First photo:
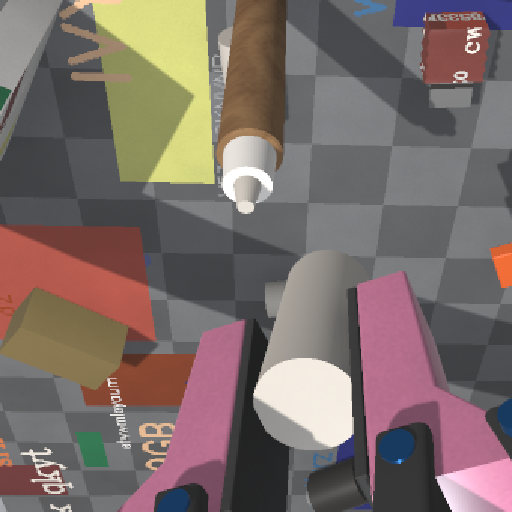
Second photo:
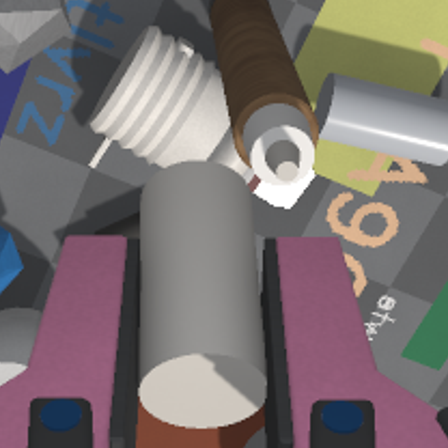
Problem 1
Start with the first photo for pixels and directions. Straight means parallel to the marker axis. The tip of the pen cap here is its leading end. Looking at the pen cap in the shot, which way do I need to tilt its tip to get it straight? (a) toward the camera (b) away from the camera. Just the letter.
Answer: a
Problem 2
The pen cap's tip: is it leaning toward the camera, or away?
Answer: away
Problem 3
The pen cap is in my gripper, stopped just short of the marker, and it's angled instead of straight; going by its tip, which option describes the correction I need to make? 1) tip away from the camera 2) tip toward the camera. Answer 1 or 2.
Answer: 2
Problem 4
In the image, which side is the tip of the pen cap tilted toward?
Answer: Right
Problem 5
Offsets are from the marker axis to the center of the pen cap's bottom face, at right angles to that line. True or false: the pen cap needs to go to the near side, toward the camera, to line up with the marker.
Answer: False
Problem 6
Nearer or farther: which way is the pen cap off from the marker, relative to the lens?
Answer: Nearer
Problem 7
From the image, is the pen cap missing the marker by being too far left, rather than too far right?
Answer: No
